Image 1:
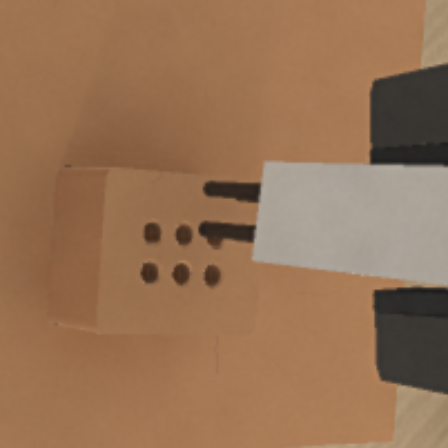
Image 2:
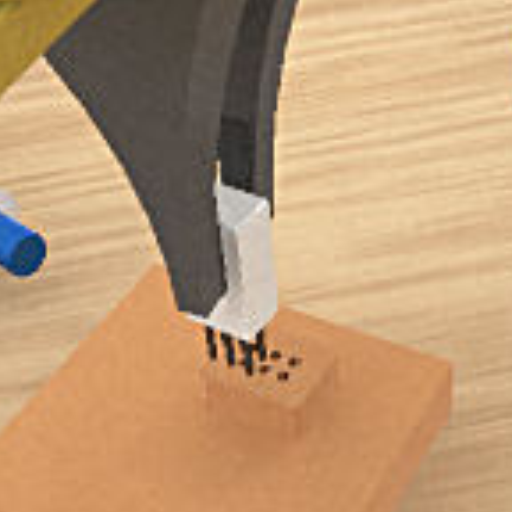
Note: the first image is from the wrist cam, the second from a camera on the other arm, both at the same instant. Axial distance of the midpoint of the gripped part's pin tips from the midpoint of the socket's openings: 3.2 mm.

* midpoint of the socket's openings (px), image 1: (184, 254)
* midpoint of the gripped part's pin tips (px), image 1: (237, 213)
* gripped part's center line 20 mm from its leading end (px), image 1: (408, 227)
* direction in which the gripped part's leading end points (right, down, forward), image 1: [-0.54, -0.08, 0.84]
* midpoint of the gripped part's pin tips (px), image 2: (237, 357)
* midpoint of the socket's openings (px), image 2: (269, 361)
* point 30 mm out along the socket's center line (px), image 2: (253, 212)
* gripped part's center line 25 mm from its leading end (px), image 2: (221, 230)
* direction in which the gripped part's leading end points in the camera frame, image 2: [0.07, 0.71, 0.70]
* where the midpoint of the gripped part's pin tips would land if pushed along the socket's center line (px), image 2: (239, 371)
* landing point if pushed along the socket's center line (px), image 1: (215, 212)
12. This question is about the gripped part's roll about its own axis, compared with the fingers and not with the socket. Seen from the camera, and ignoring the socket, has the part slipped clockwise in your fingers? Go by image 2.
Yes
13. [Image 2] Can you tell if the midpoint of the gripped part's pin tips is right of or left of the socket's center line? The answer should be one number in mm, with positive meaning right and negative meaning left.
-4.9
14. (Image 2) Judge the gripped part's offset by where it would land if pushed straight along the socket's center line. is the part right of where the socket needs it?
no
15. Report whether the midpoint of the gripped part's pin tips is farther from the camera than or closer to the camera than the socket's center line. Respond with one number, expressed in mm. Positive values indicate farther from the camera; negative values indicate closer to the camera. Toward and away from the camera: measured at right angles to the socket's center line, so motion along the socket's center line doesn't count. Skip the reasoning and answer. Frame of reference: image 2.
-1.4
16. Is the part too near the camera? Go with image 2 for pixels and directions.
Yes
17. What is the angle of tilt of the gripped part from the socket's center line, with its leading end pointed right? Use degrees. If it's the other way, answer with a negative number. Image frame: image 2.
0
